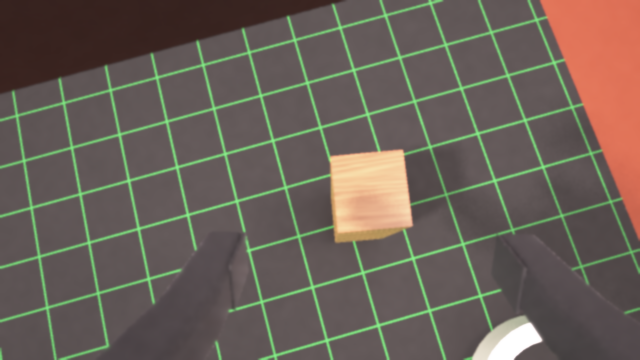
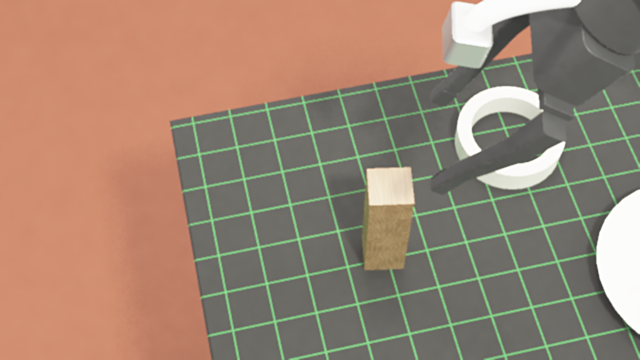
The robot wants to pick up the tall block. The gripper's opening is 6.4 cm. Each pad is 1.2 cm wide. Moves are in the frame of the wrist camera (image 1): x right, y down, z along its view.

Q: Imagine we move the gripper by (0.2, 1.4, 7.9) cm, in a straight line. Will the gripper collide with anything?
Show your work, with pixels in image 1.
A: Path of the gripper's tip: (369, 253) to (353, 255)
Height above the table: 19.5 cm to 11.5 cm
Nothing is in the way.
Answer: No.
